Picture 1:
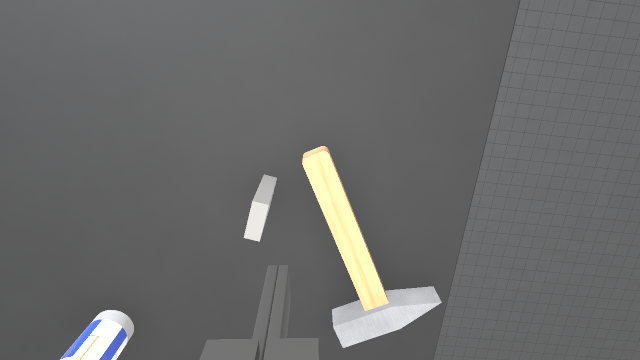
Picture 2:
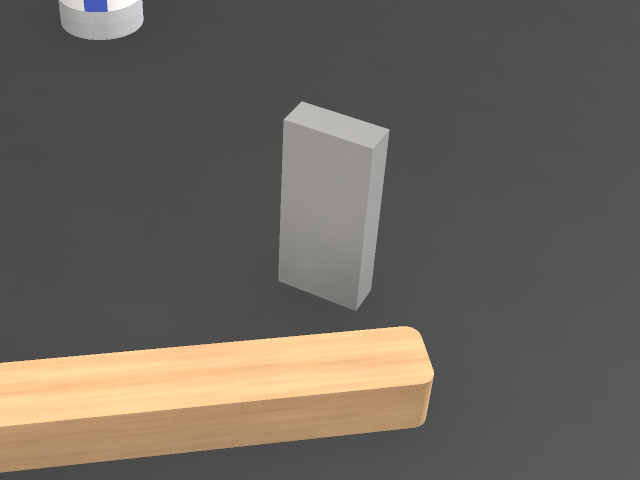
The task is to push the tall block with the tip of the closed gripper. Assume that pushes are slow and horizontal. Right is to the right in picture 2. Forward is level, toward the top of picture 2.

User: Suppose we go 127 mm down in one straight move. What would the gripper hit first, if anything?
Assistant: Nothing
